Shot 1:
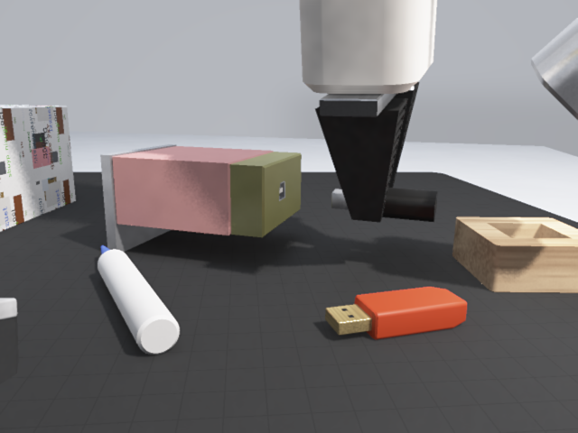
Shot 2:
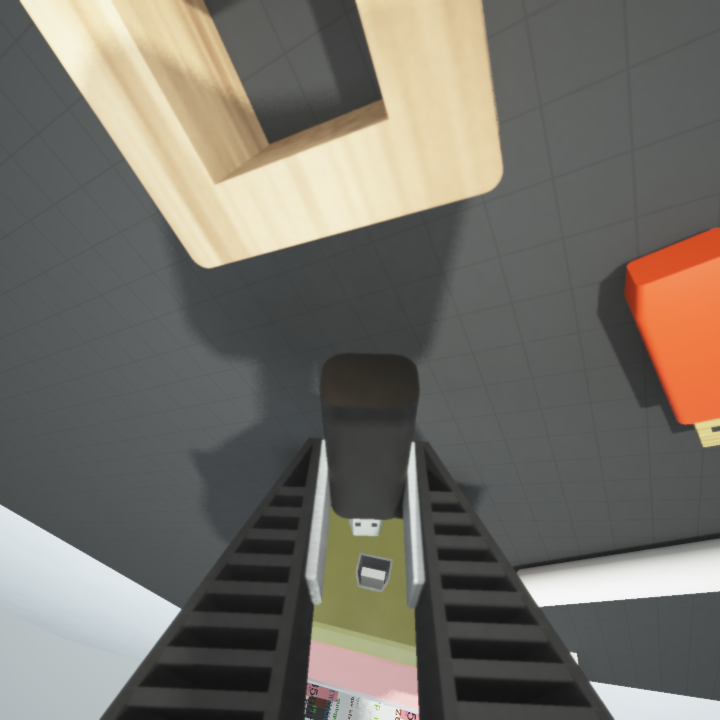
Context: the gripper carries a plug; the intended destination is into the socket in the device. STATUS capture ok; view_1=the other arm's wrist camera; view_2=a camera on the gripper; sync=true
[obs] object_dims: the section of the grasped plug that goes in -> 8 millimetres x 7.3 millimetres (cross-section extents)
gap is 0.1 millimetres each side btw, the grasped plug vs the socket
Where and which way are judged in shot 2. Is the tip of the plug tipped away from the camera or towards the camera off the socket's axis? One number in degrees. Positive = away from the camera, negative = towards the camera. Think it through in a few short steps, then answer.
Tip at [366, 520]
30 mm back along its center line: [368, 444]
If it were straight, that would be at [360, 443]
The difference has a component of 2.0 px towards the camera
At about 4.58 px/mm, that's 2.0 / 4.58 = 0.4 mm
Its rear end leans asin(0.4 / 30) = 1° that way, so its tip points away from the camera
Answer: 1
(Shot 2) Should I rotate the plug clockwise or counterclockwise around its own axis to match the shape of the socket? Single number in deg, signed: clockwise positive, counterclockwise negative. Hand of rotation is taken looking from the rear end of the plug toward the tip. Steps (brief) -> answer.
Across its tip, its midline runs from [349, 519] to [383, 520]
Matched to the socket, that would run from [349, 516] to [383, 524]
So it's rolled about 11° counterclockwise
Answer: 11
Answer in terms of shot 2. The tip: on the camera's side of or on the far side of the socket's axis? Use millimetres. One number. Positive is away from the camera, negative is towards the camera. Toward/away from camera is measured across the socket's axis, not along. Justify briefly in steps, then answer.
Shot 2: tip at [366, 520], socket at [373, 572]
Shot 1: tip at [333, 198], socket at [282, 190]
Let g be the gap along the axis, d the offset away from shot 2's camera, and s the offset to the right in shot 2
s ≈ -0.8 mm
In shot 2 it looks 10.7 mm out along the axis: 0.34 g + 0.94 d + 0.01 s = 10.7
In shot 1 it looks 24.6 mm out along the axis: 0.95 g + 0.14 d - 0.27 s = 24.6
Solving: g = 25.3 mm, d = 2.2 mm
Answer: 2.2
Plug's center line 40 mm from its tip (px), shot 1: [419, 205]
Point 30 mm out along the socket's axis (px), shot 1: [342, 195]
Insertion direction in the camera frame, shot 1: [-0.95, -0.08, 0.29]
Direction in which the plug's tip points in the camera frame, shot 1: [-0.94, -0.09, 0.33]
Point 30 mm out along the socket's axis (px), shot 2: [369, 520]
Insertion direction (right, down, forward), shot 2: [0.05, 0.74, 0.67]
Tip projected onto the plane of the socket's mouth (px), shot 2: [369, 563]
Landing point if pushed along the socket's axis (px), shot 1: [283, 194]
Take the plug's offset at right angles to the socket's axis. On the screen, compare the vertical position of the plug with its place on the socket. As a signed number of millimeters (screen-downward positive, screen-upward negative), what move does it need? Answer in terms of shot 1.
-1.8 mm
